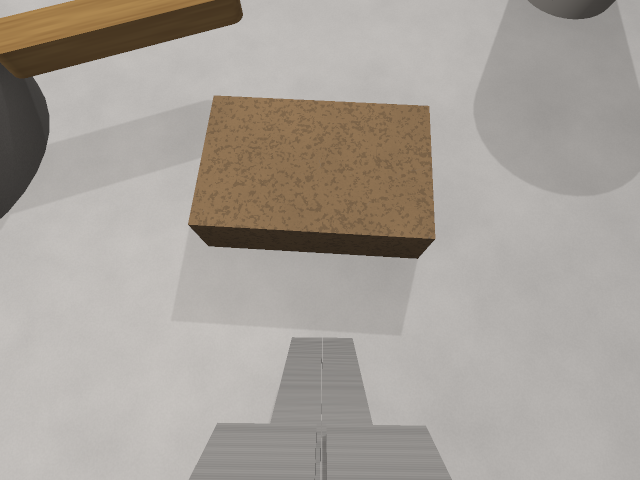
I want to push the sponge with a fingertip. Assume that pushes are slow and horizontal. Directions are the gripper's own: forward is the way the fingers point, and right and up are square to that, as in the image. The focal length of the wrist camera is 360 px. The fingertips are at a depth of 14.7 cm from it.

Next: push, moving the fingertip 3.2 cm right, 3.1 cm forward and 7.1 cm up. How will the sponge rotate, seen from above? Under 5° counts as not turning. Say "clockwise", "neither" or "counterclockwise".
counterclockwise

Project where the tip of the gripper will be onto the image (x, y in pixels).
(390, 194)

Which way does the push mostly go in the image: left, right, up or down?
up

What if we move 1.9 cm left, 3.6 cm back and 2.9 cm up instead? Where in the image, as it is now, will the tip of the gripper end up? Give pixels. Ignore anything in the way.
(258, 320)

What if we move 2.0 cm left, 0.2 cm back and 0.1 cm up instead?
(272, 363)
